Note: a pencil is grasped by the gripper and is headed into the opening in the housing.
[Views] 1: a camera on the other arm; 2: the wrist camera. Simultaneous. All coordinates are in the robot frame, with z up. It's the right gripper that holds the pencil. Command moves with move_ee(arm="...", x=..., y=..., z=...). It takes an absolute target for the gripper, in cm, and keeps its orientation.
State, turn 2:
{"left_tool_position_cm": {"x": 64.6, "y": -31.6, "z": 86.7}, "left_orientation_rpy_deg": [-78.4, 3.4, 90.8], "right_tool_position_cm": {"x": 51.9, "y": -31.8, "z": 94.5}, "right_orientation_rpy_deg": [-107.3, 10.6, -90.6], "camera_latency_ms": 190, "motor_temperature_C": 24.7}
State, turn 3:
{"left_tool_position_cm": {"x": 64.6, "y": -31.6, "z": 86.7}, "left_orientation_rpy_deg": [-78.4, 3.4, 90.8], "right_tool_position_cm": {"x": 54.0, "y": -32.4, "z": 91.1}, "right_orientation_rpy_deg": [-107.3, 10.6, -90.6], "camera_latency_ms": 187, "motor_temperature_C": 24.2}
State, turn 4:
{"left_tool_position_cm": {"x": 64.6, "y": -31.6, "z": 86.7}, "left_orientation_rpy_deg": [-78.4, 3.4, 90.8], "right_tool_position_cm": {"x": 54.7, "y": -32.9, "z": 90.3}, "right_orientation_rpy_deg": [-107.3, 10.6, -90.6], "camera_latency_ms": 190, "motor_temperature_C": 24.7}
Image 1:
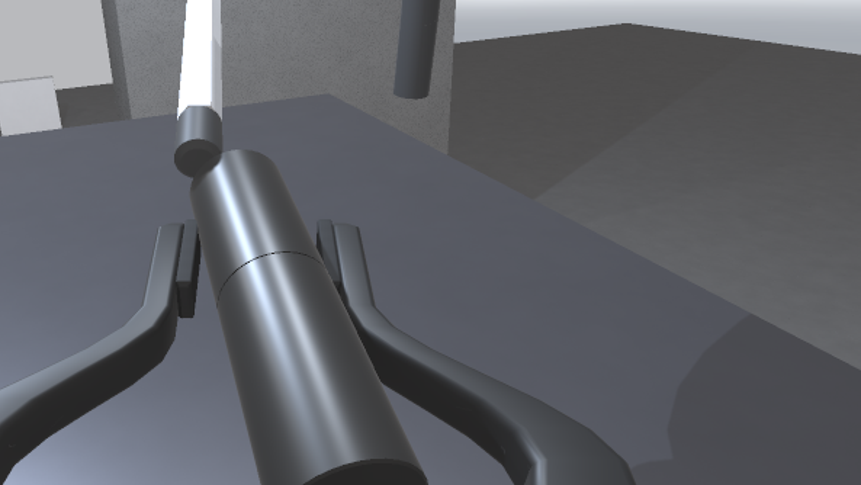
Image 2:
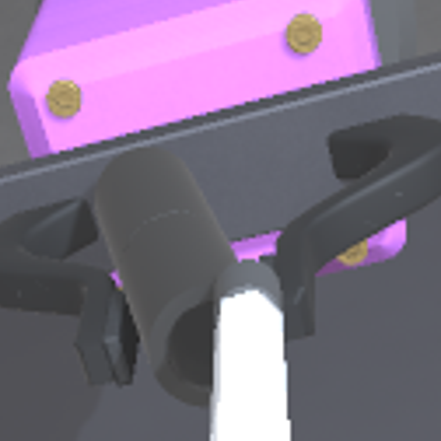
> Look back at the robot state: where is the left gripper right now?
{"x": 64.6, "y": -31.6, "z": 86.7}
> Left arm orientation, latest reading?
[-78.4, 3.4, 90.8]
